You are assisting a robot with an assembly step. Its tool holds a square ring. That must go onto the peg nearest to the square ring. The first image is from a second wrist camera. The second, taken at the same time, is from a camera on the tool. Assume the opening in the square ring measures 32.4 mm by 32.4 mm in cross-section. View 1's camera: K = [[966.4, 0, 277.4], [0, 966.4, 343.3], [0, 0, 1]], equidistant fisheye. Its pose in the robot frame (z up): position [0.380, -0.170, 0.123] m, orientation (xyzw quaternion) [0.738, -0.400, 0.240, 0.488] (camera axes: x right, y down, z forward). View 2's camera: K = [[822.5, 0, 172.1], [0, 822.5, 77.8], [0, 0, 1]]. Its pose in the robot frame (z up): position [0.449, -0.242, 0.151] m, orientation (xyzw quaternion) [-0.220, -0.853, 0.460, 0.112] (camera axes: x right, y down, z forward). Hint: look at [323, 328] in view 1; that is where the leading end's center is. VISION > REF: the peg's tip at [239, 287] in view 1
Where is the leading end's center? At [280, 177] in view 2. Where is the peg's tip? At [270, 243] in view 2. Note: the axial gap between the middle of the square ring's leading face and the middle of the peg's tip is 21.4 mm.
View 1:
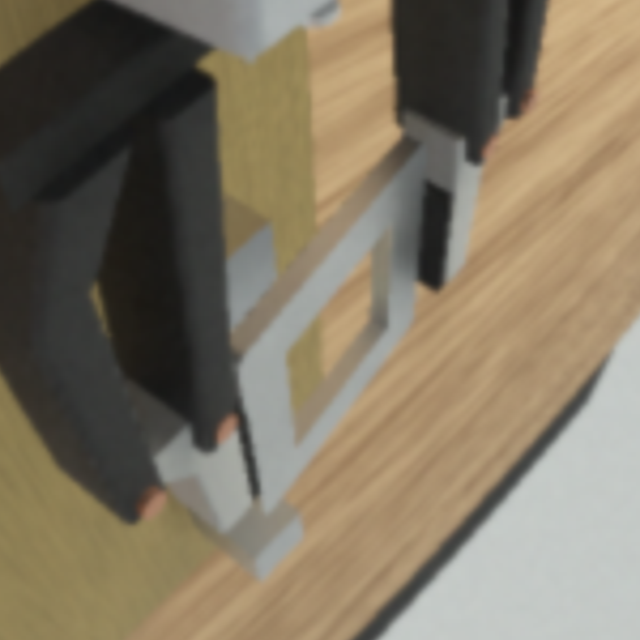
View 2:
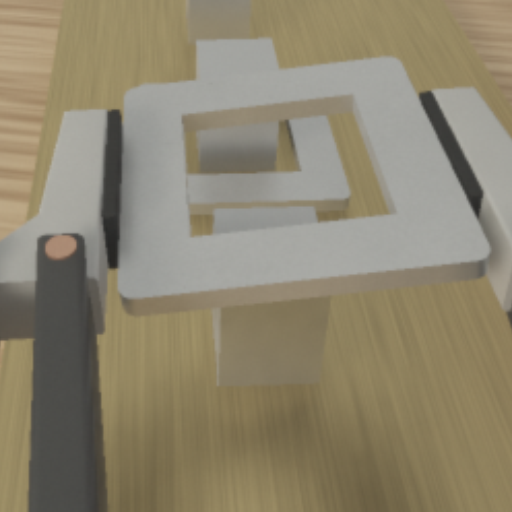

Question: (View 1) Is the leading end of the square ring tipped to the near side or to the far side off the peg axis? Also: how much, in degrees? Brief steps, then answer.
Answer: If it were straight, the square ring would be seen about 68° from end-on
It's seen about 71° from end-on
Its rear end leans 71 - 68 = 3° to the far side, so its leading end points to the near side
=> Near side, 3°

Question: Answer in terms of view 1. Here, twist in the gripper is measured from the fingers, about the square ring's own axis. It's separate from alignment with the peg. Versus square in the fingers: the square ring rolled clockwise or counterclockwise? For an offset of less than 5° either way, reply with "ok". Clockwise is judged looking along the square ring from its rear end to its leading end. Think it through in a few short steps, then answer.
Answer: Across its leading end, its midline runs from [232, 441] to [401, 231]
Square in the fingers, that would run from [232, 441] to [401, 231]
So it's rolled about 0°
=> ok

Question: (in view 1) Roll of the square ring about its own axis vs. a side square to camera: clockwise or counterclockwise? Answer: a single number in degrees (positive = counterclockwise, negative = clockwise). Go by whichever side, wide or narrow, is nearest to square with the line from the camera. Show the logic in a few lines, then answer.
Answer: Across its leading end, its midline runs from [232, 441] to [401, 231]
Square to the camera, that would run from [251, 462] to [393, 195]
So it's rolled about 29° clockwise
=> -29

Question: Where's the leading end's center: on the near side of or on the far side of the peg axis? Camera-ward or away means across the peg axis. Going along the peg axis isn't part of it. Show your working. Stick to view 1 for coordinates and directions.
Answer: View 1: leading end at [323, 328], peg at [239, 287]
View 2: leading end at [280, 177], peg at [270, 243]
Let g be the gap along the axis, d the offset away from view 1's camera, and s the offset downward in view 1
s ≈ -2.5 mm
In view 1 it looks 16.6 mm out along the axis: 0.88 g + 0.47 d = 16.6
In view 2 it looks 0.9 mm across the axis (right is positive): -0.6 d + 0.8 s = 0.9
Solving: g = 21.4 mm, d = -4.8 mm
=> Near side
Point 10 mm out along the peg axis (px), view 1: [277, 314]
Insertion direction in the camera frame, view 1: [-0.74, -0.53, 0.41]
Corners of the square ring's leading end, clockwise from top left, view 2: [127, 105], [397, 72], [493, 279], [121, 319]
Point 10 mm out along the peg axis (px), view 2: [273, 205]
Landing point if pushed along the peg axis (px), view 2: [273, 264]
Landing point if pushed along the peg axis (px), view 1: [236, 269]
